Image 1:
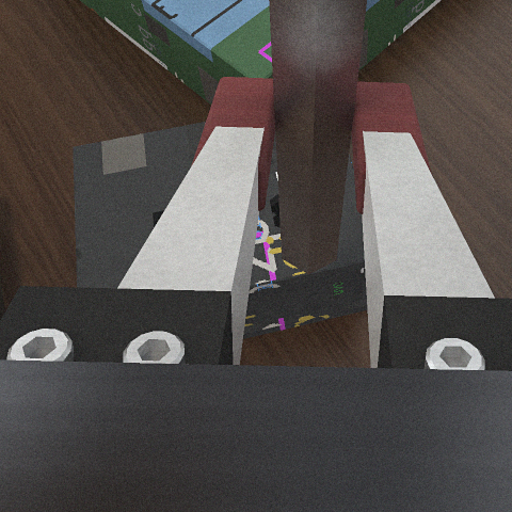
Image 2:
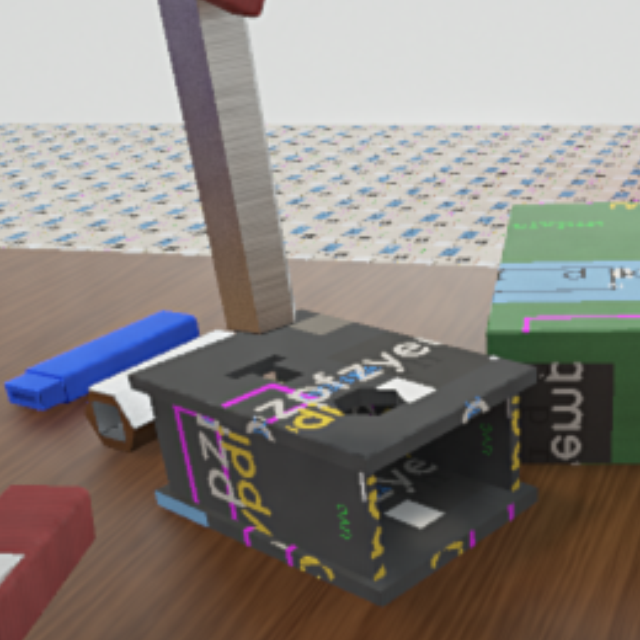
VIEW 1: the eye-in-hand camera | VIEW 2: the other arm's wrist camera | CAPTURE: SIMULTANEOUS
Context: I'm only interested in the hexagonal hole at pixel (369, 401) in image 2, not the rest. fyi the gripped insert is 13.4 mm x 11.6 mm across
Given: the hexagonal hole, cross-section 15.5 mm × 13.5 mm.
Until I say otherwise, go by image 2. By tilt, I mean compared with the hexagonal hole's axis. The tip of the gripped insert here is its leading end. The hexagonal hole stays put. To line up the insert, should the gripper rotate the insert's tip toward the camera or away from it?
Rotate the tip 4° toward the camera.

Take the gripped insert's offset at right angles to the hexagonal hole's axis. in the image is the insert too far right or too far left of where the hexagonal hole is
too far left

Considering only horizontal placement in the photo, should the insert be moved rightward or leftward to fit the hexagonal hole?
It should be moved rightward.

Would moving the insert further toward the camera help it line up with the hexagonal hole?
No

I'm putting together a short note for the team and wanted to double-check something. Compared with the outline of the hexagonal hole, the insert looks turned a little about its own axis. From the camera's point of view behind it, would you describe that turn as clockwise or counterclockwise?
Clockwise

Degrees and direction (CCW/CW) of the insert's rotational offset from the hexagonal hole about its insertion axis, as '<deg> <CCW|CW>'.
14 CW

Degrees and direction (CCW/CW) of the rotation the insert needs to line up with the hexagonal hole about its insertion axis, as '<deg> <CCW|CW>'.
14 CCW
